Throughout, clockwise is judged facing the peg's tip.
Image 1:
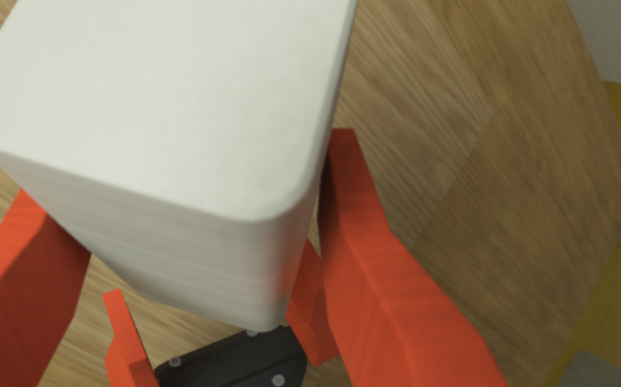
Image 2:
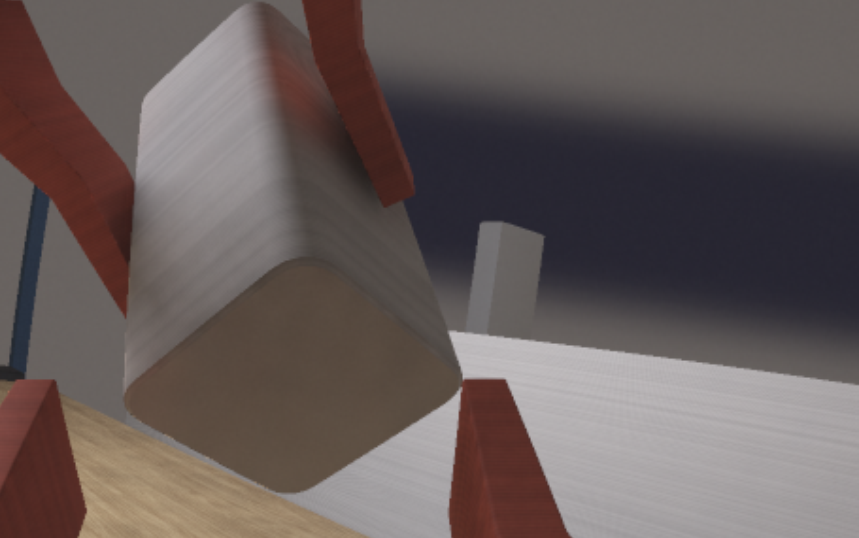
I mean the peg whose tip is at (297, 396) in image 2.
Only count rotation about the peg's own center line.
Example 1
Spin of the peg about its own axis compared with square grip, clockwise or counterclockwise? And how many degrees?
Counterclockwise, 16°
